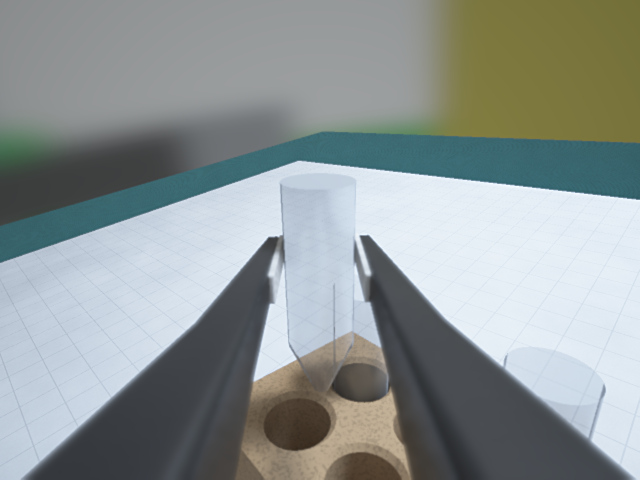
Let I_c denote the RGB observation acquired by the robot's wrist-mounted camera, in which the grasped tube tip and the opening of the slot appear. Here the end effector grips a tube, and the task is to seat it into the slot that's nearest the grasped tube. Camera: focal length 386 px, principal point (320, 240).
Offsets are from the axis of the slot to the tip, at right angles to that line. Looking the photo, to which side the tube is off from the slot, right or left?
Right

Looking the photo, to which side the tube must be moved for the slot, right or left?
Left

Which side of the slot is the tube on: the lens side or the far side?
the far side

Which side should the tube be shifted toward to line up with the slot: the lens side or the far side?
the lens side
